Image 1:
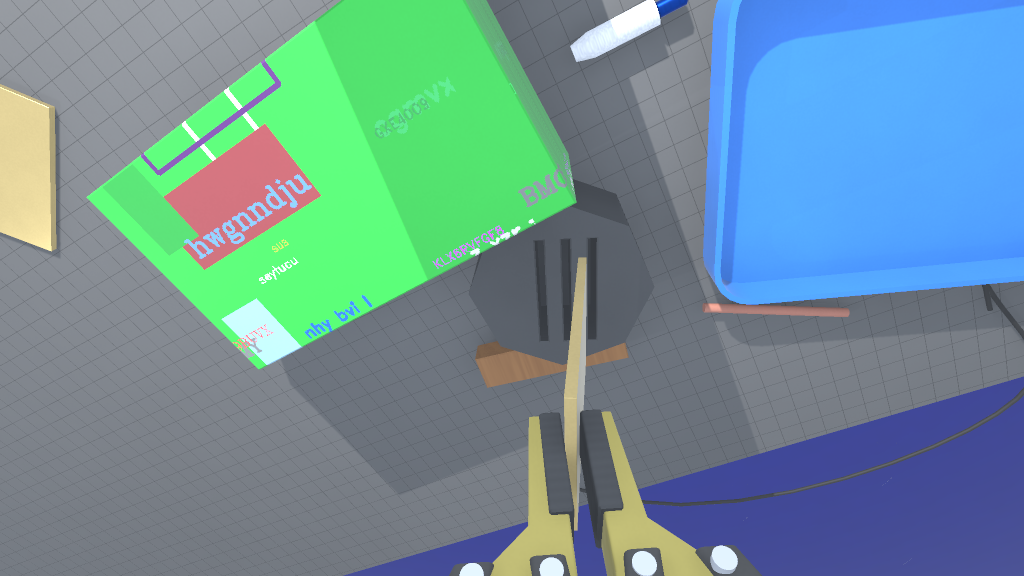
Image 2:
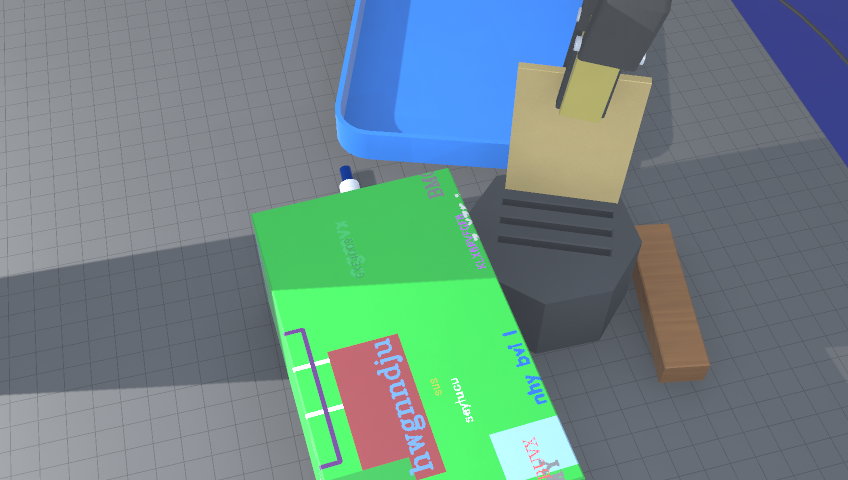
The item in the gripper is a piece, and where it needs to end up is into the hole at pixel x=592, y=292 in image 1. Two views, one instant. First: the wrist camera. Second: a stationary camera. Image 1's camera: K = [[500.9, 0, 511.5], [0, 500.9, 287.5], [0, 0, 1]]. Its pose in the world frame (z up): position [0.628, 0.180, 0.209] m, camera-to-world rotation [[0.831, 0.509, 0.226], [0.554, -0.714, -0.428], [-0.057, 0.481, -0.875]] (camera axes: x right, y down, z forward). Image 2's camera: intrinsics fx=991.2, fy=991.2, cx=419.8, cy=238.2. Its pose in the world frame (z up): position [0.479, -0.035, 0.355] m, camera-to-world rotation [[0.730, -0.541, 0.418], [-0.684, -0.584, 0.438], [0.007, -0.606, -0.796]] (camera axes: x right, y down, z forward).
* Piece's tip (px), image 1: x=582, y=312
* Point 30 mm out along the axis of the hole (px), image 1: x=599, y=335
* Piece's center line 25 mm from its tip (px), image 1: x=579, y=353
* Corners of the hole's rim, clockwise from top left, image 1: x=587, y=238, x=596, y=238, x=596, y=340, x=588, y=340
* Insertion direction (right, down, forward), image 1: [0.06, -0.48, 0.87]
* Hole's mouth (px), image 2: x=557, y=207
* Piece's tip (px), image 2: x=561, y=193
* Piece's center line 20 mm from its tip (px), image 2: x=567, y=164
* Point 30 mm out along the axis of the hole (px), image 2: x=566, y=159
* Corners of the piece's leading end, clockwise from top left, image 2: x=505, y=183, x=618, y=197, x=617, y=203, x=505, y=189
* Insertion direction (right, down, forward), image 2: [-0.01, 0.61, 0.80]
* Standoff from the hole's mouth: 15 mm
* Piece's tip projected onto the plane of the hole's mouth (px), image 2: x=557, y=216
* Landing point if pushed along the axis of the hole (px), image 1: x=579, y=293
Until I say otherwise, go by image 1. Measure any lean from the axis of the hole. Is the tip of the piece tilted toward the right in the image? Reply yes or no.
yes
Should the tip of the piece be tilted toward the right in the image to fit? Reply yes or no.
no
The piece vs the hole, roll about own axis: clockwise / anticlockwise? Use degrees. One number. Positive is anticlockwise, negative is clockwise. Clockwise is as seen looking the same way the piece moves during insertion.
-1
